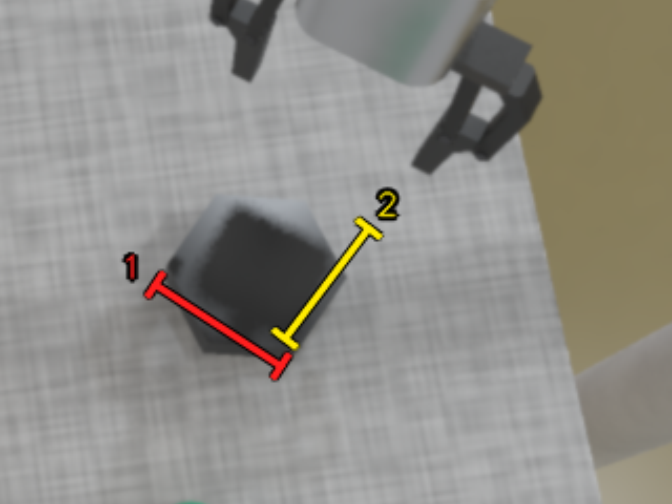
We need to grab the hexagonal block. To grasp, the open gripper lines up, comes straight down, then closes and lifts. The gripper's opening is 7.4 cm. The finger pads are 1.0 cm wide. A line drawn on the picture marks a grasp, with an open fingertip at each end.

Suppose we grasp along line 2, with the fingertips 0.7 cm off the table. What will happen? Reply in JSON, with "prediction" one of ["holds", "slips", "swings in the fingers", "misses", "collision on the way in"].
{"prediction": "collision on the way in"}
